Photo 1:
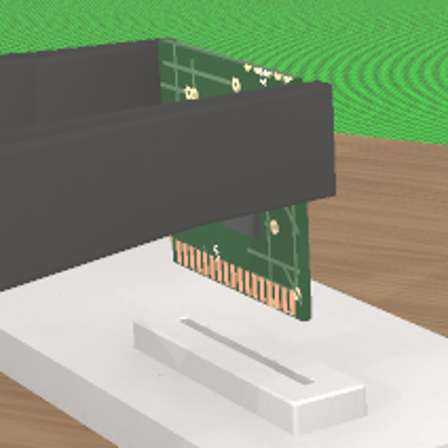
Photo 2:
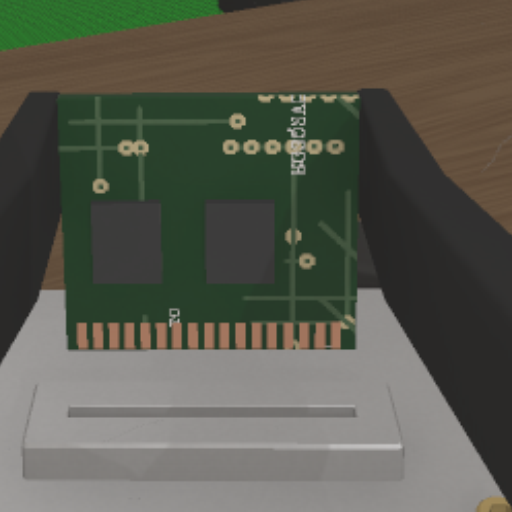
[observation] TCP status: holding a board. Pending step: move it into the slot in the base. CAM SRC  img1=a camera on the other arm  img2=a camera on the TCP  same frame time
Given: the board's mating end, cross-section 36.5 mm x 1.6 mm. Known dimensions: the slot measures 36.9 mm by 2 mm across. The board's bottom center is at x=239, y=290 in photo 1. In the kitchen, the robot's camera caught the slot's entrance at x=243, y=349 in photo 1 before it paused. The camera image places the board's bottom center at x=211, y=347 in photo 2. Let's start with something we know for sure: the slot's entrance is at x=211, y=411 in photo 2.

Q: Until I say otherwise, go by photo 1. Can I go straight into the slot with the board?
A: Yes. It's lined up and straight, so guide it straight in.
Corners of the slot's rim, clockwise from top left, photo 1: x=176, y=319, x=187, y=316, x=316, y=381, x=305, y=384
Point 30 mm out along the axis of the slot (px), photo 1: x=232, y=151
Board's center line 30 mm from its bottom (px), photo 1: x=228, y=87
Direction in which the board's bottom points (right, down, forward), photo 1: [0.00, 0.91, 0.41]
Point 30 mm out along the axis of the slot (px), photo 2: x=209, y=196
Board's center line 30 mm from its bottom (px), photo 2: x=208, y=126
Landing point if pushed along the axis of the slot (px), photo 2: x=211, y=411
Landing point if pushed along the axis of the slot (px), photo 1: x=242, y=349
